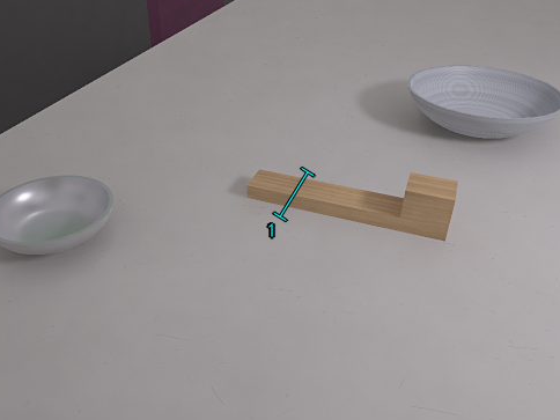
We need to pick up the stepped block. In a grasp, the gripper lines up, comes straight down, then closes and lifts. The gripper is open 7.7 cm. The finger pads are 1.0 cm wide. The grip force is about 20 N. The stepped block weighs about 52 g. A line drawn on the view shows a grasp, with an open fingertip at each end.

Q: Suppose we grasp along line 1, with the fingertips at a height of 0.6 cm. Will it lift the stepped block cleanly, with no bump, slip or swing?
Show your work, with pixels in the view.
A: Open fingertips: (280, 216) and (307, 172)
Way in: clear.
The fingers overlap it by 0.7 cm from their tips.
Width at the pads: 2.9 cm
Once gripped, the pads press on it head-on.
Weight: about 52 g
Center of mass: (368, 201), 6.1 cm horizontally from the middle of where it's gripped
The pads can hold that.
Answer: Yes
